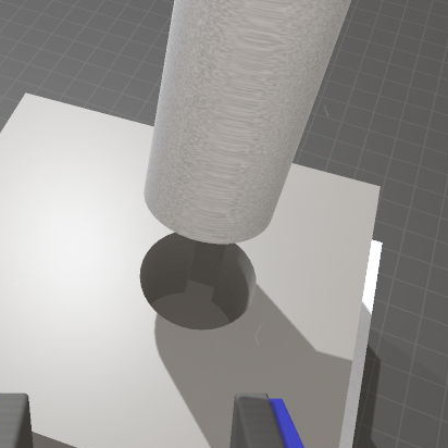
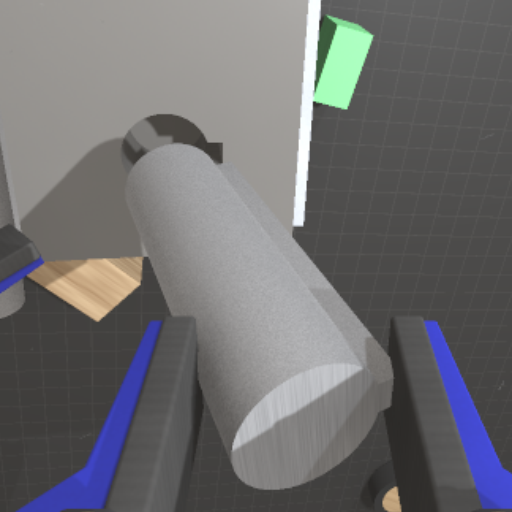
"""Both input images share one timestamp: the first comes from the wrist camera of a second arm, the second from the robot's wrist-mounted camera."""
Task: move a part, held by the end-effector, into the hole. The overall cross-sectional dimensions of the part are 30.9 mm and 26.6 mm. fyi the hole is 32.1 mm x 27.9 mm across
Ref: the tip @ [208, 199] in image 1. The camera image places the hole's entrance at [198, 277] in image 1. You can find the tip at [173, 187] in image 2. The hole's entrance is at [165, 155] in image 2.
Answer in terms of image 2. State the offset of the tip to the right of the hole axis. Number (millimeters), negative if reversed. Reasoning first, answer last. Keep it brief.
Tip at [173, 187], hole at [165, 155]
Gap along the axis ≈ 26.6 mm
Pushed straight in, it lands at [173, 150]
Its miss has a component of 7.3 px right
Scale that way ≈ 3.19 px/mm
Offset = 7.3 / 3.19 = 2.3 mm
So: 2.3
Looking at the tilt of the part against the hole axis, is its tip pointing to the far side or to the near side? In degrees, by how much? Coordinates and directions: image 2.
0 degrees
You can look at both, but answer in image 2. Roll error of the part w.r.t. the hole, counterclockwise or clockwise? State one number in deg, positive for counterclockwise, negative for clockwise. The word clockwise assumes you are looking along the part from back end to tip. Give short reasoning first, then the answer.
Across its tip, its midline runs from [118, 202] to [225, 173]
Matched to the hole, that would run from [117, 195] to [225, 180]
So it's rolled about 8° counterclockwise
So: 8
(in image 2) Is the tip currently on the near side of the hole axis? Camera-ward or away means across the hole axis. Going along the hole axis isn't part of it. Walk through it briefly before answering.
Image 2: tip at [173, 187], hole at [165, 155]
Image 1: tip at [208, 199], hole at [198, 277]
Let g be the gap along the axis, d the offset away from image 2's camera, and s the offset to the right in image 2
s ≈ 2.3 mm
In image 2 it looks 9.0 mm out along the axis: 0.4 g + 0.92 d - 0.01 s = 9.0
In image 1 it looks 16.0 mm out along the axis: 0.52 g - 0.11 d + 0.85 s = 16.0
Solving: g = 26.6 mm, d = -1.8 mm
So: Yes
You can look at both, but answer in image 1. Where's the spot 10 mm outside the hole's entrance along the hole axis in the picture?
[203, 254]
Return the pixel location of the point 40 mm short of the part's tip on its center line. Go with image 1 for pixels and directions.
[259, 2]
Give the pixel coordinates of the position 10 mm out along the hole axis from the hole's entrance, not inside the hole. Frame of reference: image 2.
[165, 168]
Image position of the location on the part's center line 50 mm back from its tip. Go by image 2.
[232, 291]
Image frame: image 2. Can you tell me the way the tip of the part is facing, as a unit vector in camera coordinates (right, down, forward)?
[-0.41, -0.44, 0.80]
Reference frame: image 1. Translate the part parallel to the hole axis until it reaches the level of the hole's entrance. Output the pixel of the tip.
[194, 267]
